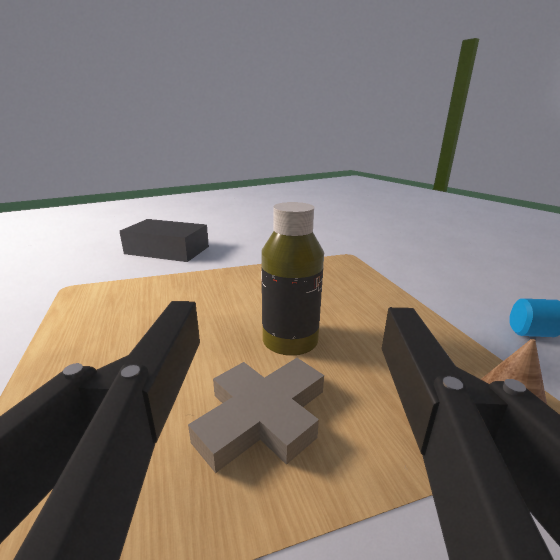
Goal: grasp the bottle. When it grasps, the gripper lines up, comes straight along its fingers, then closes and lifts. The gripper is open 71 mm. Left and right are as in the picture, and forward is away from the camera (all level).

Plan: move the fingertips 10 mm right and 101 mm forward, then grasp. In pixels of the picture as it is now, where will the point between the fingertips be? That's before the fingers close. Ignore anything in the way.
(301, 240)

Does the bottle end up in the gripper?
No.

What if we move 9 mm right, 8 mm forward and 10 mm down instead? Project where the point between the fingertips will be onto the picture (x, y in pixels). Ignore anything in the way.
(311, 336)

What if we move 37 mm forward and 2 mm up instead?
(288, 279)
